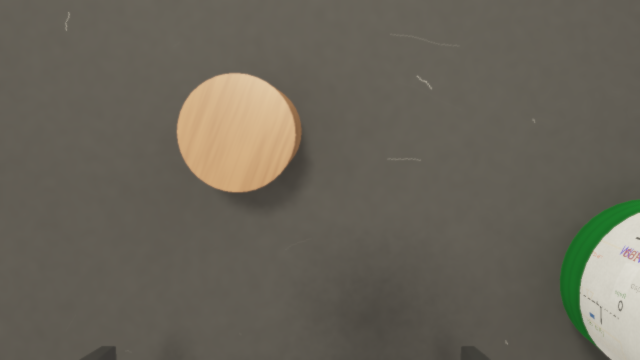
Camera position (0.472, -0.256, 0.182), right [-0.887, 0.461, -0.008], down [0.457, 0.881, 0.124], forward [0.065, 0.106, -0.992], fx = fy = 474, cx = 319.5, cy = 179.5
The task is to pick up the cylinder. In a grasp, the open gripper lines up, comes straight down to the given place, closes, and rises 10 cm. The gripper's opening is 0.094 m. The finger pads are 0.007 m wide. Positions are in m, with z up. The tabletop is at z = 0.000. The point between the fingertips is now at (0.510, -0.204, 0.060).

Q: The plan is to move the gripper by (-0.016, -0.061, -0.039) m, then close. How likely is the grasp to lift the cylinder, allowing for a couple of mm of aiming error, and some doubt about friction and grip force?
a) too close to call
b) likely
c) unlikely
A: b

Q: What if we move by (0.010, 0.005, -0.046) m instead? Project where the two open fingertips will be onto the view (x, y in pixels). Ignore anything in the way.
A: (152, 319) and (406, 319)
